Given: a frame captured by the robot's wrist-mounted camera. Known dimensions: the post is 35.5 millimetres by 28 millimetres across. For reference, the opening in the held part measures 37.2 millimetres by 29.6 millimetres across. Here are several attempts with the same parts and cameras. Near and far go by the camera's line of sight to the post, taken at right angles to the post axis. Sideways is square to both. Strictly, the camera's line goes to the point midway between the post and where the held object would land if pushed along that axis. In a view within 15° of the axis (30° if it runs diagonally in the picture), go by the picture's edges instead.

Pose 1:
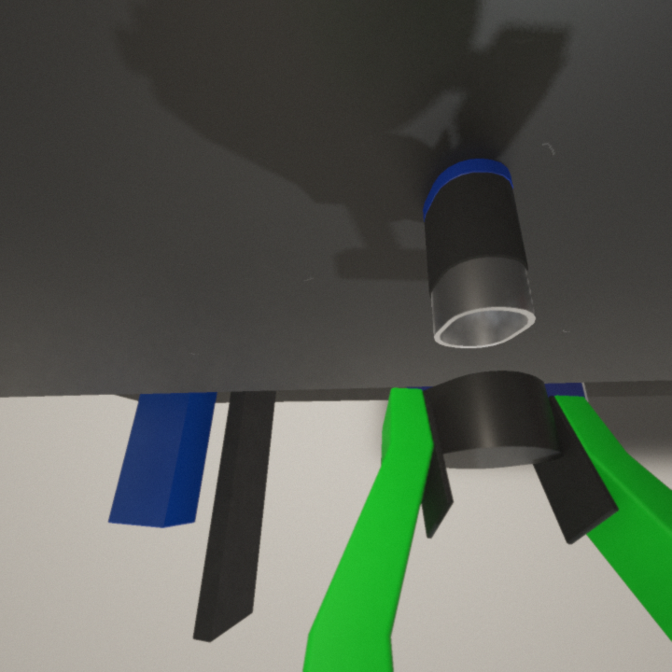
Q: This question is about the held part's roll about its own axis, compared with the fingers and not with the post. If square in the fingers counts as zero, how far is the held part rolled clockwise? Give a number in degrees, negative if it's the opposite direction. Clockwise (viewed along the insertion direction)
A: 30
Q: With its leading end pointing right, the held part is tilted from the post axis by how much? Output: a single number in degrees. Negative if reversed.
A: -3
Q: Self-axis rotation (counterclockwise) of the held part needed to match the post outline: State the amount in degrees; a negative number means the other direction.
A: 26
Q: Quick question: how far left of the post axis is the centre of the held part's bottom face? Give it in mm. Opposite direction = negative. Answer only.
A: 3.9
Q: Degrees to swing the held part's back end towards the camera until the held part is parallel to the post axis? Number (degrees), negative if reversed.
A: -6
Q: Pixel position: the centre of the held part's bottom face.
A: (475, 393)
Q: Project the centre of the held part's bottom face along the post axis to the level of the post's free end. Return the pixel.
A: (468, 331)
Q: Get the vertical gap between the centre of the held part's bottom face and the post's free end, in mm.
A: 22.1

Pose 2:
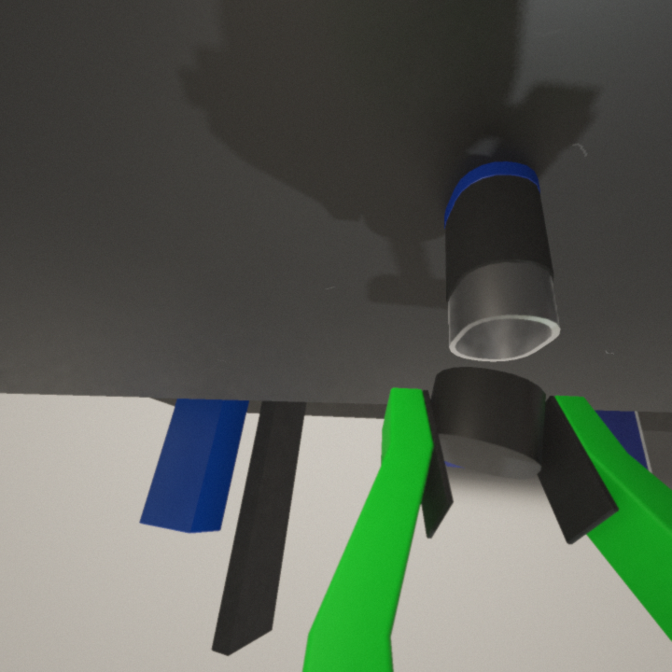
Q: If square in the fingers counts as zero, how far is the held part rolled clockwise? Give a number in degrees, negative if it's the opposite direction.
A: -19
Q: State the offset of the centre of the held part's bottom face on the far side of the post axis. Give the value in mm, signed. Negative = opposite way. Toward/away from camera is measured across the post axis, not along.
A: 6.6
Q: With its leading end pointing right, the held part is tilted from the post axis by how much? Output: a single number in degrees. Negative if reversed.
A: 10
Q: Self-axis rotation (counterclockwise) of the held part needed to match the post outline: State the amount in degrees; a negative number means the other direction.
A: -20
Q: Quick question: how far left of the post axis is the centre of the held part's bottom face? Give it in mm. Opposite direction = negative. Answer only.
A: 5.3
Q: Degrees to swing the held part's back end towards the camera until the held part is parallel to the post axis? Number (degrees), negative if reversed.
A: -7
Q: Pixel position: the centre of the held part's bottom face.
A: (485, 394)
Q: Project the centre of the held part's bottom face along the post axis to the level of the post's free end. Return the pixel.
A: (483, 350)
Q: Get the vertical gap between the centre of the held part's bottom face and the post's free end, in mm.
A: 15.7

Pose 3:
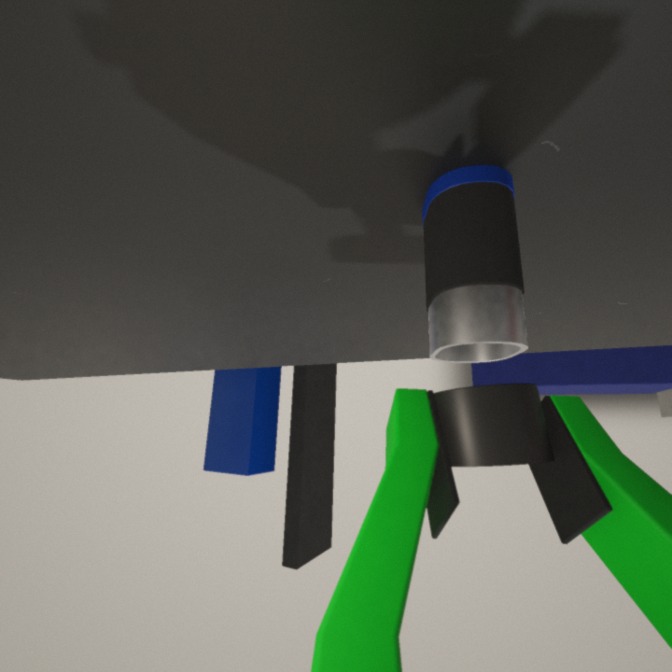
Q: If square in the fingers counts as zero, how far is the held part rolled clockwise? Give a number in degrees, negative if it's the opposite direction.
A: -7
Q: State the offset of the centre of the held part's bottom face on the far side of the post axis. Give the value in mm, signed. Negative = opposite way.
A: -3.1
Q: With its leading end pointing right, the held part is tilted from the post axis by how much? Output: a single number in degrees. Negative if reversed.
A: -6
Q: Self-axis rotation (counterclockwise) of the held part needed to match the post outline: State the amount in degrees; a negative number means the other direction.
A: -1
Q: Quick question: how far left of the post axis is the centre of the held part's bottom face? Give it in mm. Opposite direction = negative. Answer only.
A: 1.0
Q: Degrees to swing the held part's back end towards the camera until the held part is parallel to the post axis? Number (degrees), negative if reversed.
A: -1
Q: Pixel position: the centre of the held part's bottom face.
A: (474, 393)
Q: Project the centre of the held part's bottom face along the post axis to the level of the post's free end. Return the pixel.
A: (471, 352)
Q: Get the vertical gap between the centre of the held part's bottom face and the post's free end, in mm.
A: 13.7

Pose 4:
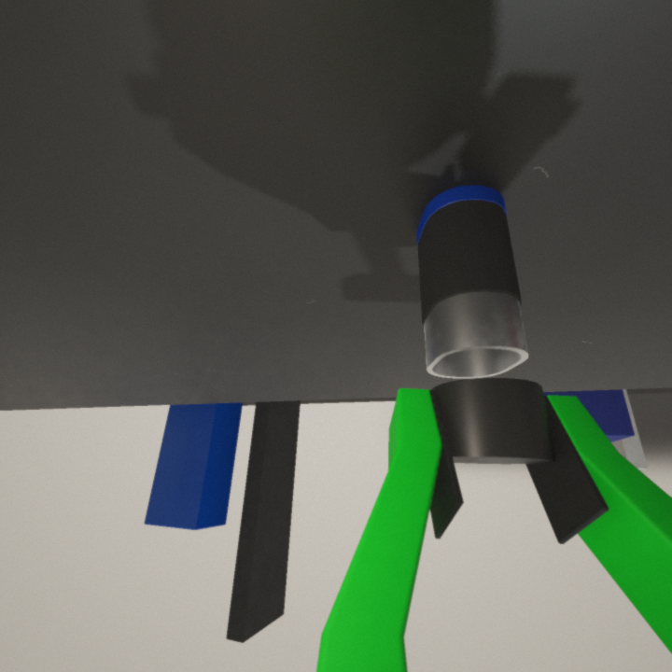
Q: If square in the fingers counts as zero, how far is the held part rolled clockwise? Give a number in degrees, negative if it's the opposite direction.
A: 0
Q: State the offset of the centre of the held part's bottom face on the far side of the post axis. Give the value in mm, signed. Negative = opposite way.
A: 0.0
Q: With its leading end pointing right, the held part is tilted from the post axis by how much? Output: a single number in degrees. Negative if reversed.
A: 0
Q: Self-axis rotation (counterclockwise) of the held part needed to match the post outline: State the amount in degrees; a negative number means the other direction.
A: 0
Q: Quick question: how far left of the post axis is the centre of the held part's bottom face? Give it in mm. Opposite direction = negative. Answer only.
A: 0.0
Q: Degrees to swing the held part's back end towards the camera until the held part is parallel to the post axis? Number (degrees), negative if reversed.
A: 0
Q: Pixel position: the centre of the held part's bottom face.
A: (477, 393)
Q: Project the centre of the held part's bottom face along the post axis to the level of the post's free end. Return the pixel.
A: (473, 364)
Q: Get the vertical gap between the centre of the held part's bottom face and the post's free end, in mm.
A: 9.8

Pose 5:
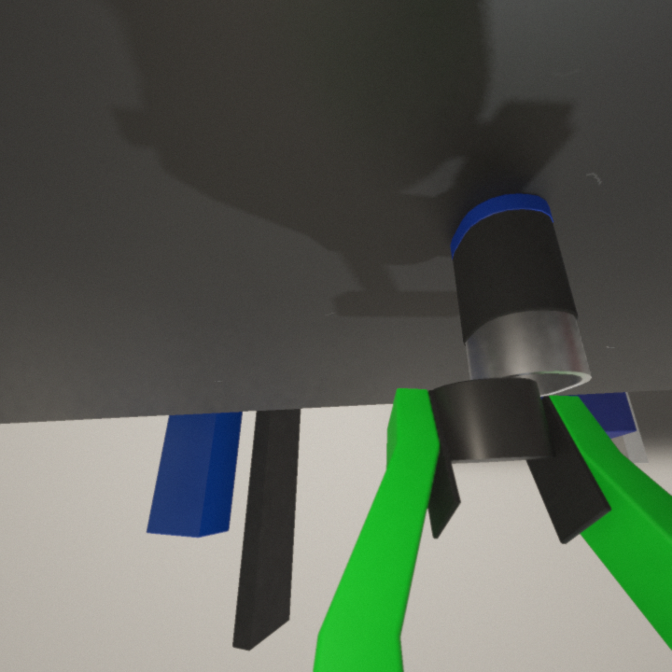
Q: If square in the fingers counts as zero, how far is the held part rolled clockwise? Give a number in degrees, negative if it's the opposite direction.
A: -4
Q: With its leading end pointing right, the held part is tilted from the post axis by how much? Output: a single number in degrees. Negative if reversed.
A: -3
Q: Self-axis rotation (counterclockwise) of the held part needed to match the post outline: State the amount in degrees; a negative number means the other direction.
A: -4
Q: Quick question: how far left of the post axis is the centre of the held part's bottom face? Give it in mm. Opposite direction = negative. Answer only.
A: 15.1
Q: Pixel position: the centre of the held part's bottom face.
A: (474, 393)
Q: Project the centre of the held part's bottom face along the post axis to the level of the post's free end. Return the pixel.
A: (474, 390)
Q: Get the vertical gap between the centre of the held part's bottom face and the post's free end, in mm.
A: 1.0

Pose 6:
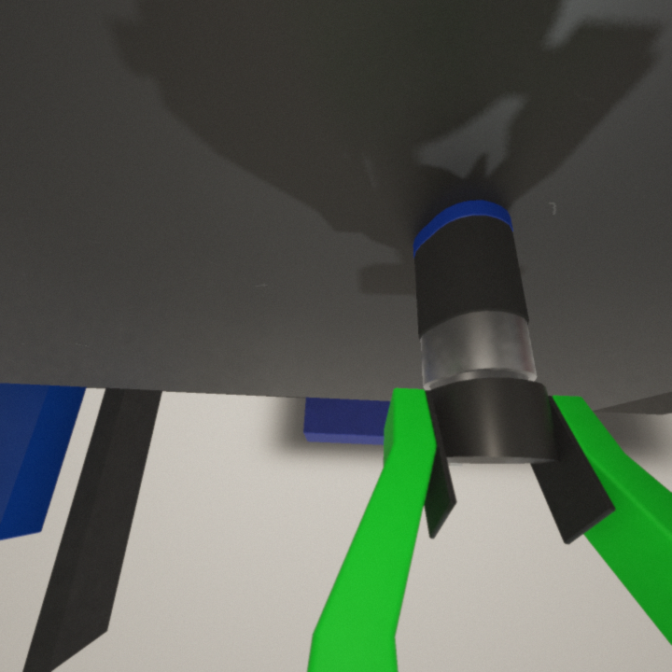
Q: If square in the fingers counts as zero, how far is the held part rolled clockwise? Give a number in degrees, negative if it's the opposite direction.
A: 20
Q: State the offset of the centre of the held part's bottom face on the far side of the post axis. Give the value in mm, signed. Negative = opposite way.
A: 0.0
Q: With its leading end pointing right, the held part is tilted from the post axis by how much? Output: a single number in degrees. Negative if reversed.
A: 0
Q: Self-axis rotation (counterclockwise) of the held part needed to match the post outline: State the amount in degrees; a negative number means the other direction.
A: -2
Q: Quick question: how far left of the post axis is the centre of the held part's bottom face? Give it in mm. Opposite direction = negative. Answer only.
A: 0.1
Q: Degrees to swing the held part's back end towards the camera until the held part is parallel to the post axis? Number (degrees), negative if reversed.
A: 0
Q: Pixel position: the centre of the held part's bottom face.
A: (476, 393)
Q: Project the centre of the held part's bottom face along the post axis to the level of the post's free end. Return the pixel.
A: (475, 383)
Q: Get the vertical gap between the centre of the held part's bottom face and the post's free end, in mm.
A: 3.3
